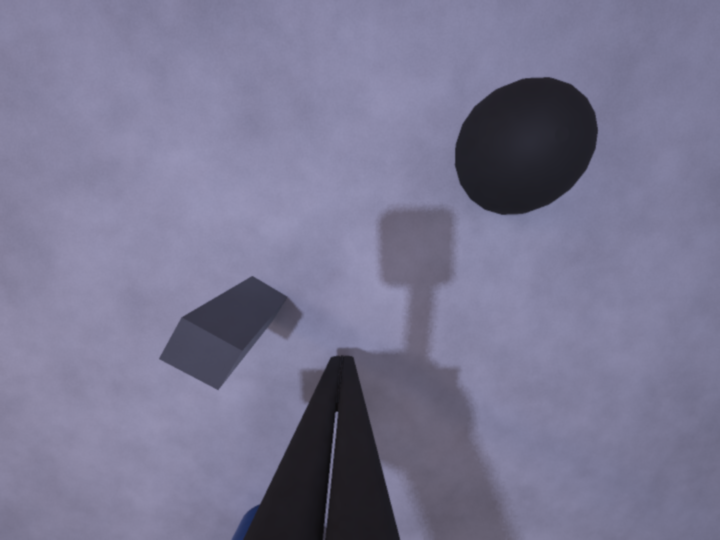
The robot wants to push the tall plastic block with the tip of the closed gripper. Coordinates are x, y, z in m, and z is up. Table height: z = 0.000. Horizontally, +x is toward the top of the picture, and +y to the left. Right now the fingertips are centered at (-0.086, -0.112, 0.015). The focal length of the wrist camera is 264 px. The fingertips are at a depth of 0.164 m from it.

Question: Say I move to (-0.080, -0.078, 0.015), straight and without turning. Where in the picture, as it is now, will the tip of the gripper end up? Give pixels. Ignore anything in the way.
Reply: (286, 349)

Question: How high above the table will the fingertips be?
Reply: 0.015 m

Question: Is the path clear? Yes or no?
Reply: Yes
